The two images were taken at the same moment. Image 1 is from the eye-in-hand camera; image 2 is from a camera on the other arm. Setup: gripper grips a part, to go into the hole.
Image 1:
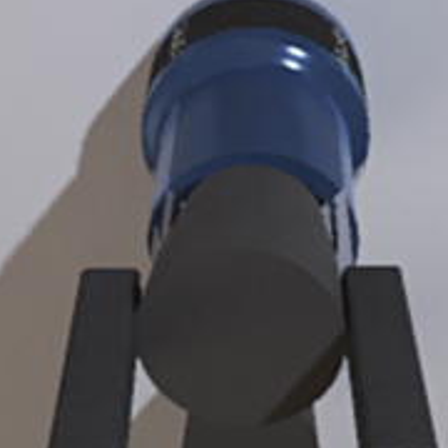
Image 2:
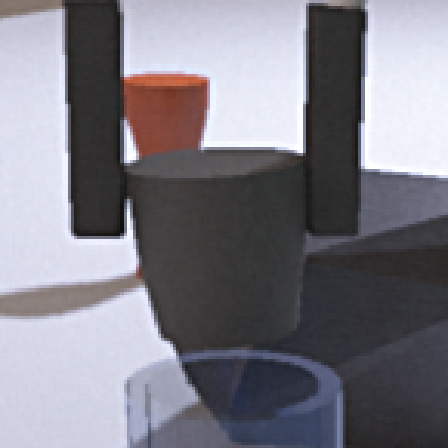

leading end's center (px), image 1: (253, 229)
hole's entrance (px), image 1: (253, 243)
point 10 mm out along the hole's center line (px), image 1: (252, 289)
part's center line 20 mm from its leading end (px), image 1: (241, 323)
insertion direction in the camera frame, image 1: [0.01, -0.42, 0.91]
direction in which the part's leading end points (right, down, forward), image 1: [0.07, -0.38, 0.92]
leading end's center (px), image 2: (228, 328)
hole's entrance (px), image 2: (234, 384)
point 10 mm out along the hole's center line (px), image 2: (232, 313)
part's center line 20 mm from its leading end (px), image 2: (216, 184)
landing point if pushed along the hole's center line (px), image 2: (228, 368)
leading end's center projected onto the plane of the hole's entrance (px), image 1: (253, 203)

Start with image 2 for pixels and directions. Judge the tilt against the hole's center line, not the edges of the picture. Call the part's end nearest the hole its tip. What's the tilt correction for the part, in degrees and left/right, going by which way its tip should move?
3° left

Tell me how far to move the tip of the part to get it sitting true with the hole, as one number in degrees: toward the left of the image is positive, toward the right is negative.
3°

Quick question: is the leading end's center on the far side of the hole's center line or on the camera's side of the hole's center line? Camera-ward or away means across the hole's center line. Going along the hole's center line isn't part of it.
far side

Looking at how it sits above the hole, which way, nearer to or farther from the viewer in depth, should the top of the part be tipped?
Toward the viewer

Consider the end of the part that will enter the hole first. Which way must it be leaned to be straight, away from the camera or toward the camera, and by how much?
Away from the camera, 2°

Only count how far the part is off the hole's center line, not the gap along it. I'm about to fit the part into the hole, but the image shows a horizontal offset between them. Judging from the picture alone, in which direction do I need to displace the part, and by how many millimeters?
Right, 0.7 mm.

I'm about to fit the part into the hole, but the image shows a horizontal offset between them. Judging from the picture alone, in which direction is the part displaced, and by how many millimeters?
Left, 0.7 mm.
